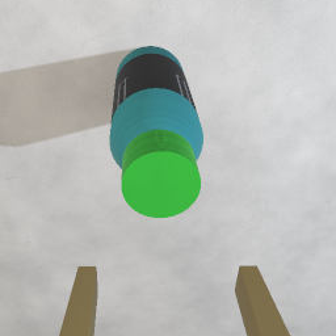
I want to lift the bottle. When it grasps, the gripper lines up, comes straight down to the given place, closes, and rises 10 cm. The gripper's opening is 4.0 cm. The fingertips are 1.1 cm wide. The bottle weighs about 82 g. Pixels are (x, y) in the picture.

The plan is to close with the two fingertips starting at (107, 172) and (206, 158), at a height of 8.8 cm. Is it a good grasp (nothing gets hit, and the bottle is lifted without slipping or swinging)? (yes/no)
yes
